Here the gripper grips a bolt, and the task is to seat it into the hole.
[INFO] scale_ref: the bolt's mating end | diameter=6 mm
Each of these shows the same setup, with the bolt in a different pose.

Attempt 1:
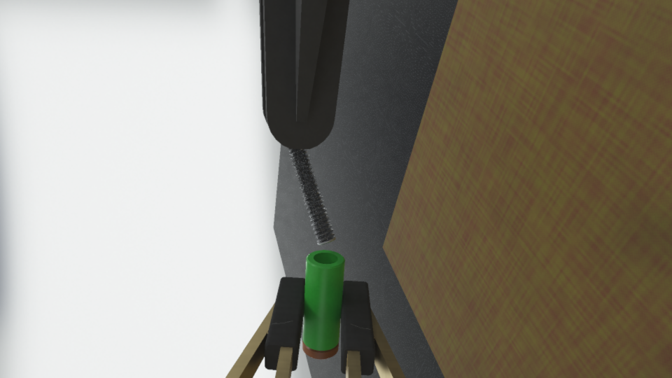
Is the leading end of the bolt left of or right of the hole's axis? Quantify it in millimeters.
Right, 0.1 mm
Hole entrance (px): (325, 258)
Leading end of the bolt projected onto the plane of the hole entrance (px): (326, 252)

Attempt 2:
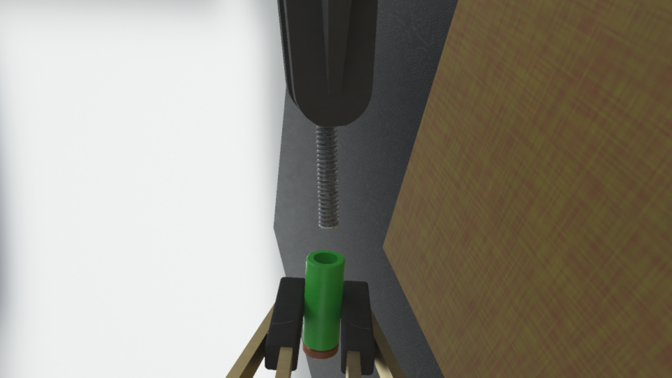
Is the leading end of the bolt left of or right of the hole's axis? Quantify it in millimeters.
Right, 0.4 mm
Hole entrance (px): (325, 258)
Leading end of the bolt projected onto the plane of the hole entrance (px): (326, 260)

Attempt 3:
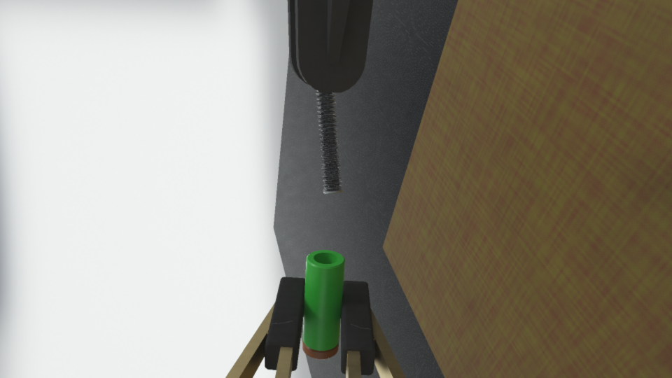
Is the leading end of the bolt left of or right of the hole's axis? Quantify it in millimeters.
Right, 1.0 mm
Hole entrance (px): (325, 258)
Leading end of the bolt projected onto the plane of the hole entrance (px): (329, 246)
